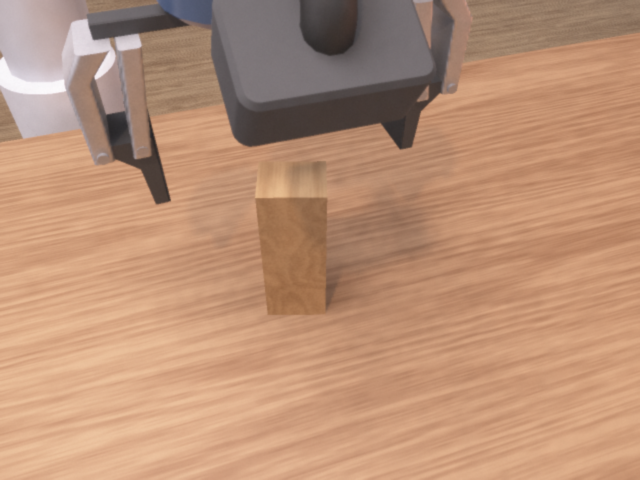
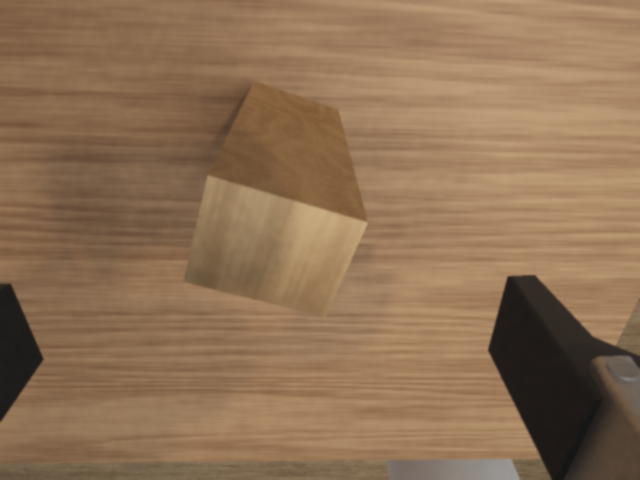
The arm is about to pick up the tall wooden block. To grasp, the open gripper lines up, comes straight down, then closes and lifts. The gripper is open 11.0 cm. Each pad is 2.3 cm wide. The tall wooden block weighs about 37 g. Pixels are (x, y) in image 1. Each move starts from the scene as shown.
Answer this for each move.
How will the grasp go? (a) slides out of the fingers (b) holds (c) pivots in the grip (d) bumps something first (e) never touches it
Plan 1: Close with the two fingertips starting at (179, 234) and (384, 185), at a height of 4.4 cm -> a
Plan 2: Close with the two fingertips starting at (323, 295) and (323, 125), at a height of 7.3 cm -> b
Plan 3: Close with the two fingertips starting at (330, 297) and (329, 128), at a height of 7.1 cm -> b
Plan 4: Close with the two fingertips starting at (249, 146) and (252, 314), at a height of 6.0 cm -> b
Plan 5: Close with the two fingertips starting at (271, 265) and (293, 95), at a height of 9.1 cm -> e
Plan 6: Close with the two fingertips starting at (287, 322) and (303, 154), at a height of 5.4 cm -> b
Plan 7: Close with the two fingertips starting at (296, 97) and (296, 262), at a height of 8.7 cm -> e
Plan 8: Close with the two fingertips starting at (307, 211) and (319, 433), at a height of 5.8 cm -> d
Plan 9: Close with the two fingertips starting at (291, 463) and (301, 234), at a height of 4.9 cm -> d
